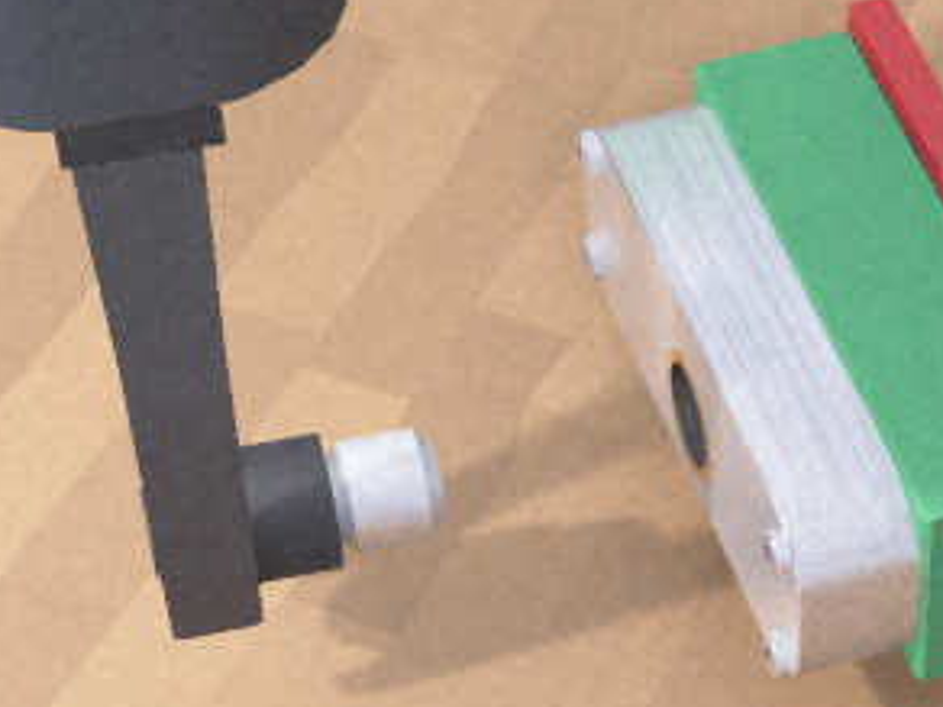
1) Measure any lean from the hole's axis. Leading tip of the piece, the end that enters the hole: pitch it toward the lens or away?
Away

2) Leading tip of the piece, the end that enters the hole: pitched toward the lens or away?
Toward the lens

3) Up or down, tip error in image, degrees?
Down 4°

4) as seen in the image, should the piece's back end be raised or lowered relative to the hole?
it should be lowered.

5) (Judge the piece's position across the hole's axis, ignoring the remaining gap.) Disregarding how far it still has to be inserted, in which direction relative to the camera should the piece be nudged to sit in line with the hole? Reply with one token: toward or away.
away

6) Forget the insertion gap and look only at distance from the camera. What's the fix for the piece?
Move it away from the camera.
